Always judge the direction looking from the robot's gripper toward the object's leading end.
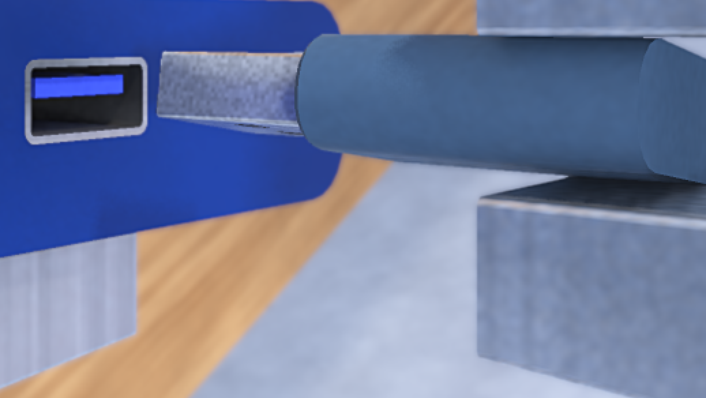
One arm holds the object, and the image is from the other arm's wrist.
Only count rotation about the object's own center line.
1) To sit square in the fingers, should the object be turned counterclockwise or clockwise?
Counterclockwise
